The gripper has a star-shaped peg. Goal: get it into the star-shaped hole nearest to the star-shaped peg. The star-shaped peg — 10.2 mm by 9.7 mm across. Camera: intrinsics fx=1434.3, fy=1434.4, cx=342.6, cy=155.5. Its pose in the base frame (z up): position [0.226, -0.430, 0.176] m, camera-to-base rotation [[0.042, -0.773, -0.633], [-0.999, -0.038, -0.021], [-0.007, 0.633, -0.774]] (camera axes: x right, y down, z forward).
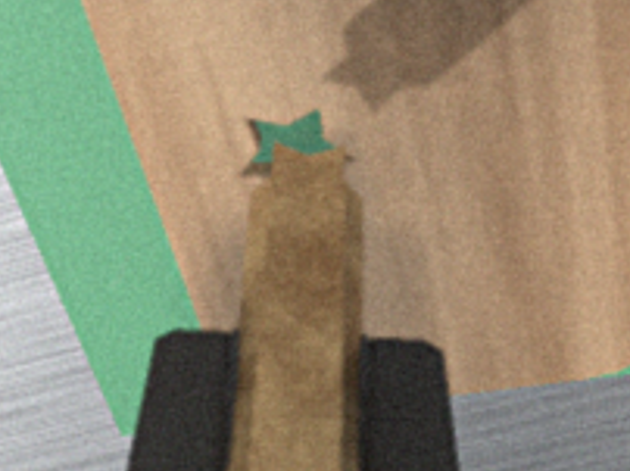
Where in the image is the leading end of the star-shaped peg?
(307, 180)
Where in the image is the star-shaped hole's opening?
(294, 153)
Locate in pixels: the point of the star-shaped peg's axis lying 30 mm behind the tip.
(295, 444)
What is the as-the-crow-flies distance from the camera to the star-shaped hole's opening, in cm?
13.8 cm
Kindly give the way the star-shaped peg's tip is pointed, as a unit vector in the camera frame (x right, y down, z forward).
[0.01, -0.63, 0.77]
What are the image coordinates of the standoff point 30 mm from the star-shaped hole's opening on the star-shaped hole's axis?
(281, 391)
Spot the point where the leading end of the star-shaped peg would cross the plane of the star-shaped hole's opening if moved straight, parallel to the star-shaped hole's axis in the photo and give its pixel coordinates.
(310, 124)
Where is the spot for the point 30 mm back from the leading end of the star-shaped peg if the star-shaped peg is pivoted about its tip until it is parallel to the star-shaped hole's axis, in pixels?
(297, 444)
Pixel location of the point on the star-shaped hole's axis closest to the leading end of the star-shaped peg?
(291, 209)
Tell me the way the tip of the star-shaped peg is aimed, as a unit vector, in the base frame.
[0.00, 0.00, -1.00]
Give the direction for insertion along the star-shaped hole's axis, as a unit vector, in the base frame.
[0.00, 0.00, -1.00]
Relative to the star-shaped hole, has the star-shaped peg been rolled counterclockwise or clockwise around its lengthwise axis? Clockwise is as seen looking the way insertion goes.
Clockwise
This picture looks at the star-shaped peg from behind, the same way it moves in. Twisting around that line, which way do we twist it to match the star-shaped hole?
Counterclockwise.
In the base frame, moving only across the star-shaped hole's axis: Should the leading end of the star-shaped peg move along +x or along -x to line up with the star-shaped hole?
-x
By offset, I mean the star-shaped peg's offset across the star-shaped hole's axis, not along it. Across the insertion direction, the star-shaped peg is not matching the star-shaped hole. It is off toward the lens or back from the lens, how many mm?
Toward the lens, 3.6 mm.
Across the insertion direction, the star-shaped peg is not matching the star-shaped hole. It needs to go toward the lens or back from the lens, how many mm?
Back from the lens, 3.6 mm.
